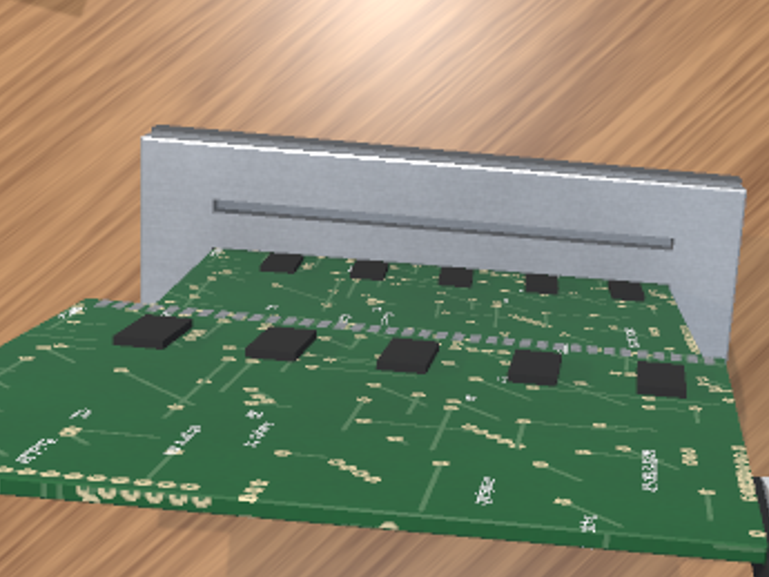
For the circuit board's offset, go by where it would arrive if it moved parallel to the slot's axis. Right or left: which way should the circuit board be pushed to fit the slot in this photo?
It should be pushed to the right.
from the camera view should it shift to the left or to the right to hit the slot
to the right
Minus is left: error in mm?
-1.6 mm
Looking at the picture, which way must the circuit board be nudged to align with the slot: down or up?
Up
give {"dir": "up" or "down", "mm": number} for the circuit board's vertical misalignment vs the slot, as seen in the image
{"dir": "down", "mm": 0.8}
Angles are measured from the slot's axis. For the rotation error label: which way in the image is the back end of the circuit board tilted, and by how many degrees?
Left, 4°
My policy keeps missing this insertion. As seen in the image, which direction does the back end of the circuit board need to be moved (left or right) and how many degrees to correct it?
Right, 4 degrees
